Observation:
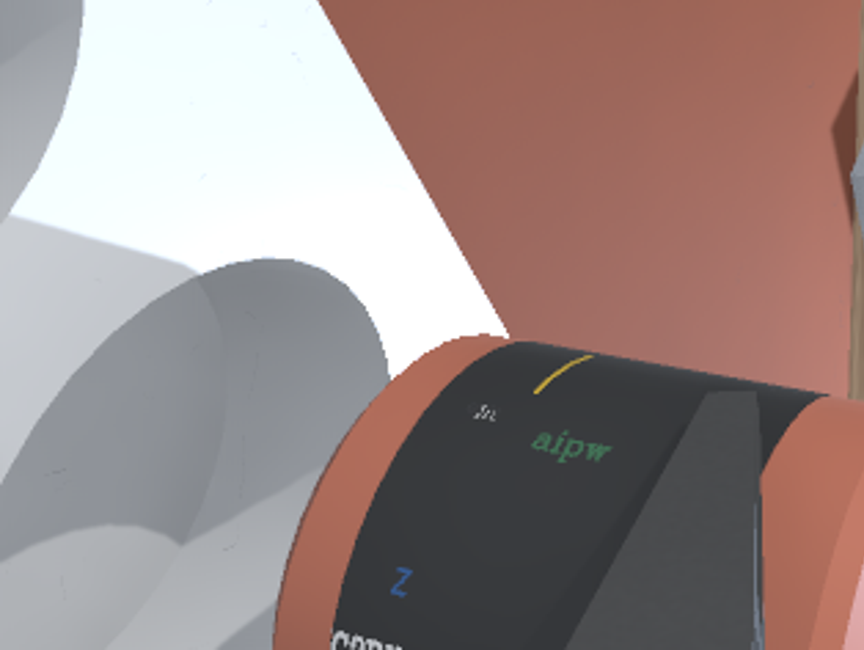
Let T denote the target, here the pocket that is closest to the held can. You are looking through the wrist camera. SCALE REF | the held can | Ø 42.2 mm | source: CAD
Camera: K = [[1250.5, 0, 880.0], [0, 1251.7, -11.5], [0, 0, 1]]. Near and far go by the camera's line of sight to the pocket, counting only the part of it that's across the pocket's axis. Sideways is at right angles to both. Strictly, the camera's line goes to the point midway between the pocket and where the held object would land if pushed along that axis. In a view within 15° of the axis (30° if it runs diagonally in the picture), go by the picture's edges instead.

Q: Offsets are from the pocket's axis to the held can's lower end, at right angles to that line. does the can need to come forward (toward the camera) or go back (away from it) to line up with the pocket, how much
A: forward, 11.0 mm

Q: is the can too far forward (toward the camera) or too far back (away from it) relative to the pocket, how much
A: too far back, 11.0 mm
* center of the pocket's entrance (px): (217, 522)
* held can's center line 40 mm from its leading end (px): (786, 635)
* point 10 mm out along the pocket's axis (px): (301, 544)
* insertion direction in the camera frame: [-0.95, -0.07, 0.30]
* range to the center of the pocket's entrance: 14.5 cm
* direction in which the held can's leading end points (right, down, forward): [-0.95, -0.07, 0.30]
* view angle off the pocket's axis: 50°
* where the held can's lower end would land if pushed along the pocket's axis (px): (297, 515)
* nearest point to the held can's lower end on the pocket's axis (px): (344, 555)
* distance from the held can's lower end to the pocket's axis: 11.2 mm
